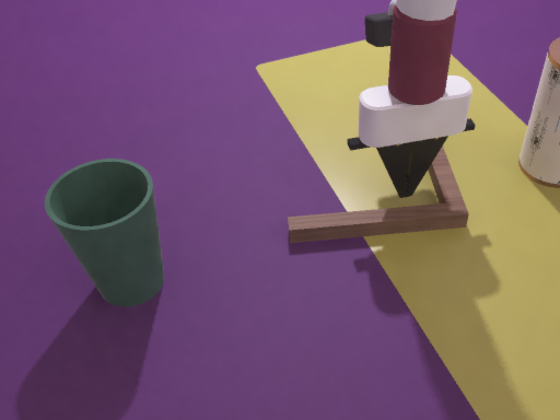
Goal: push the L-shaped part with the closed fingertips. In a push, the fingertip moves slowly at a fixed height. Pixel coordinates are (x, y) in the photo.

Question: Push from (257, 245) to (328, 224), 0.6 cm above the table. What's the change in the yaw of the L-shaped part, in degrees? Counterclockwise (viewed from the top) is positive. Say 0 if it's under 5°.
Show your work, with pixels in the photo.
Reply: In the photo, it goes mostly right.
The center of mass is at (404, 199).
The push's line passes through the center of mass.
Pushing right, through the center of mass, slides it with almost no turn.
Answer: 0
